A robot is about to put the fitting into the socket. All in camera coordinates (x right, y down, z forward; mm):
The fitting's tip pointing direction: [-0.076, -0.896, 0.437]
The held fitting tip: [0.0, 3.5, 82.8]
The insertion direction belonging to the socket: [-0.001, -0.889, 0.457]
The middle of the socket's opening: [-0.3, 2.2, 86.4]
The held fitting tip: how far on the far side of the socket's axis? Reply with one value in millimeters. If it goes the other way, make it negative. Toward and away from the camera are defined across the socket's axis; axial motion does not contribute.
-3

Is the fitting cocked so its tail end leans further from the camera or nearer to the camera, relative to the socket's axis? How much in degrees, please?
1.2 deg further

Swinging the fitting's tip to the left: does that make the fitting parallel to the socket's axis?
No
